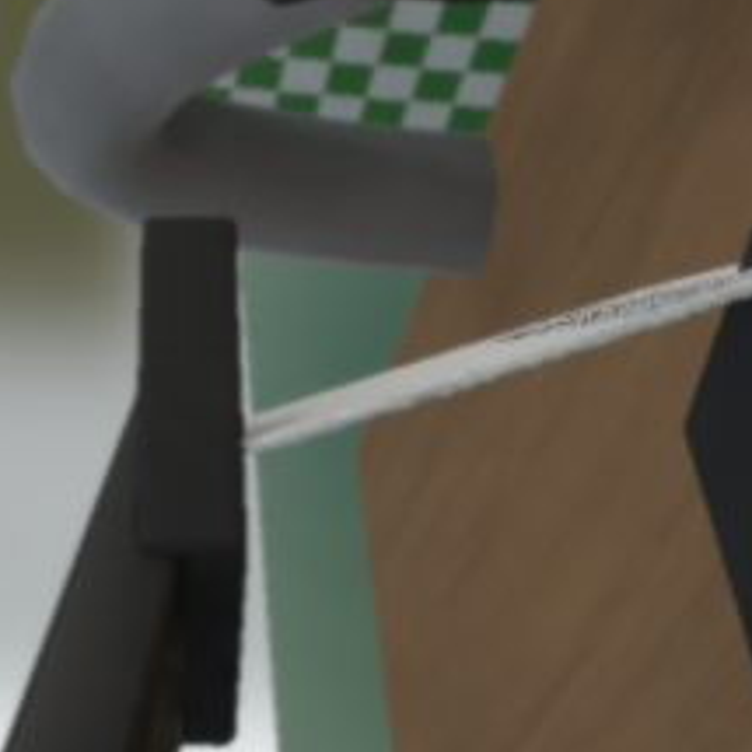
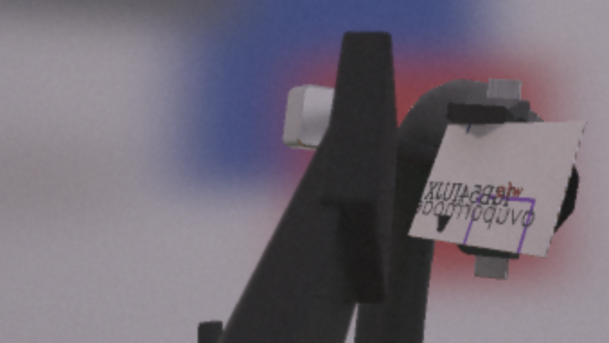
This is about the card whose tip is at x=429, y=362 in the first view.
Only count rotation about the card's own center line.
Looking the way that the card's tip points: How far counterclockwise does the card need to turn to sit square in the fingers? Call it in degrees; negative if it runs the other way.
-18
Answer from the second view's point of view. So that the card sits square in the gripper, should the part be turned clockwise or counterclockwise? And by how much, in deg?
18° counterclockwise
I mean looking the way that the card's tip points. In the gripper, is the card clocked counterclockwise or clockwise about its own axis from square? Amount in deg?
18° counterclockwise
